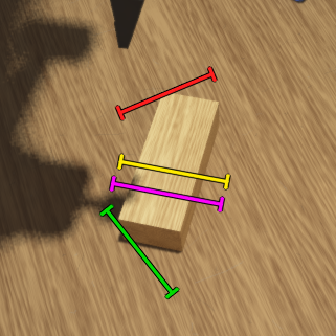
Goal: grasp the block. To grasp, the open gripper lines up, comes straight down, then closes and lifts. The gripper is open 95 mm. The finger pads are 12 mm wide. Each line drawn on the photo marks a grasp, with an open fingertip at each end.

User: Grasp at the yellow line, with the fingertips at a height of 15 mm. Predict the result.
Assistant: It's held firmly, and lifts cleanly.
